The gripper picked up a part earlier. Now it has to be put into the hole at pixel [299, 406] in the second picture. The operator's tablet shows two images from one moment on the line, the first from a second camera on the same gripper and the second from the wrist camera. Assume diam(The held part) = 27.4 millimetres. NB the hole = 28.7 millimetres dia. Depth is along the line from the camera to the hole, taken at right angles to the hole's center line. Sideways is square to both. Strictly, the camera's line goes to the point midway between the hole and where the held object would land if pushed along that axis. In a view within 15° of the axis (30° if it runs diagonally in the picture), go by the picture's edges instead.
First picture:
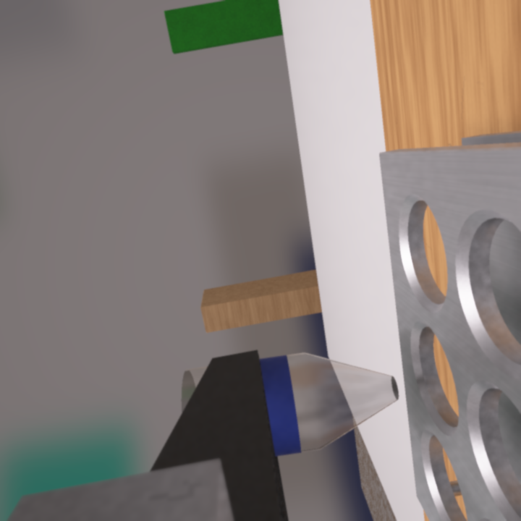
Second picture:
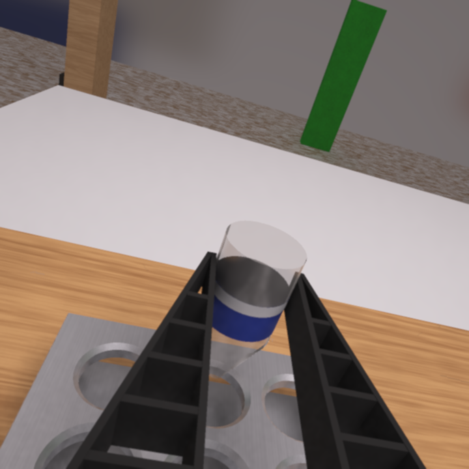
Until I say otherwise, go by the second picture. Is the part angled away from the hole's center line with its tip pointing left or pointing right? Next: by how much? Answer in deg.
left, 1°
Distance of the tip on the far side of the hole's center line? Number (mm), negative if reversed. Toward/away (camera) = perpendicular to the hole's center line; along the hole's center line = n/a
-15
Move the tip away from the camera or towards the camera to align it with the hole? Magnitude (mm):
away, 15 mm
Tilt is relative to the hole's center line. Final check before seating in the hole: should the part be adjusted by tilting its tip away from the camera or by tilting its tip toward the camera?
It should be adjusted by tilting its tip 2° away from the camera.
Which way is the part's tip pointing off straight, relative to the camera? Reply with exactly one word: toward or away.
toward
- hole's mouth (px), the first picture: (420,253)
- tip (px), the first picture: (395,387)
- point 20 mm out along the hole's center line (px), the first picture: (348,266)
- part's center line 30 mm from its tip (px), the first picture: (293,402)
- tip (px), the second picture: (214,371)
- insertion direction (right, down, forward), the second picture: [-0.27, 0.84, 0.48]
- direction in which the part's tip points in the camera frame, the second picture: [-0.30, 0.84, 0.46]
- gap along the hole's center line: 11 mm
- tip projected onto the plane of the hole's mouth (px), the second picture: (208,389)
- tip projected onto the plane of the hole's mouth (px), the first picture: (432,381)
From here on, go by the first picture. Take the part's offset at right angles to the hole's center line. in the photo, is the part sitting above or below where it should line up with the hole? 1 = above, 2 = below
2
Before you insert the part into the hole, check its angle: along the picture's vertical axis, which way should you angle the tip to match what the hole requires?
Up
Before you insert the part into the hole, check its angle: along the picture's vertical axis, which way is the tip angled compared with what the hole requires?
Down
